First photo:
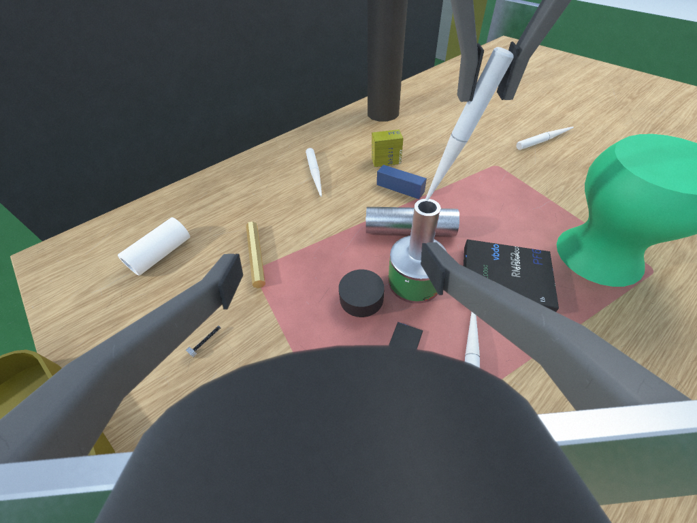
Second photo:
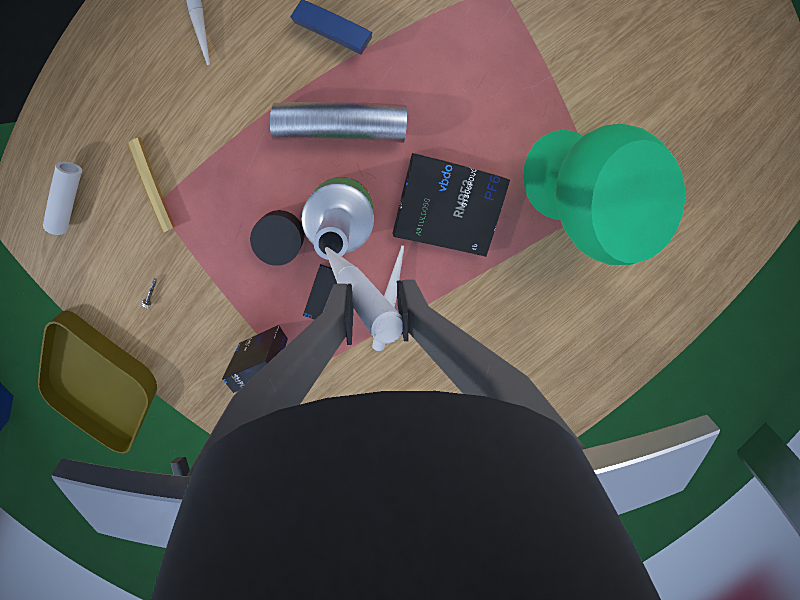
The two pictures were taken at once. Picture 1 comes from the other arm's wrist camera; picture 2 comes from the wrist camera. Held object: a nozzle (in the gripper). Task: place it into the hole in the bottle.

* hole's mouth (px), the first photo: [427, 207]
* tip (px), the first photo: [426, 199]
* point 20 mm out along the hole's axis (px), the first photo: [431, 185]
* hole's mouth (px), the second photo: [330, 243]
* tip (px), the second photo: [326, 248]
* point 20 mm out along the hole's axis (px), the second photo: [327, 255]
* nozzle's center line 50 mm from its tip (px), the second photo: [349, 278]
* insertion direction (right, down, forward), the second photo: [-0.08, -0.44, 0.90]
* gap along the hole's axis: 7.8 mm
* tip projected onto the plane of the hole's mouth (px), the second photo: [328, 244]
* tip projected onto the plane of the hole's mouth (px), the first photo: [425, 207]

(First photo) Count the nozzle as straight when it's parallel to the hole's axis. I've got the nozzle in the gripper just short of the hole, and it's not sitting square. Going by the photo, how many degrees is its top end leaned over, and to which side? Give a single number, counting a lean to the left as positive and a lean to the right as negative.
-16°

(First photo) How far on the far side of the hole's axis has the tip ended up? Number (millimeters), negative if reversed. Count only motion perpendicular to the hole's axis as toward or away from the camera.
-0.9

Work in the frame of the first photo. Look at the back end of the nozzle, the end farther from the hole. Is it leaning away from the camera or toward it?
Away

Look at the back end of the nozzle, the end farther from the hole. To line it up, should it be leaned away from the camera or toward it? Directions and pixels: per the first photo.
Toward it

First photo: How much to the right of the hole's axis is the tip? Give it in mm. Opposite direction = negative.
-1.4

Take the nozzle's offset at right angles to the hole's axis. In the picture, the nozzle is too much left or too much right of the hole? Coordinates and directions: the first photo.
Too much left

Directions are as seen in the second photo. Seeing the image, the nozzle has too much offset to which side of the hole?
The left

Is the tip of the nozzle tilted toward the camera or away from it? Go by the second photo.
away

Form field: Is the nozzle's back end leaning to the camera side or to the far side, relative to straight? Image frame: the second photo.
The back end leans 8° to the camera side.
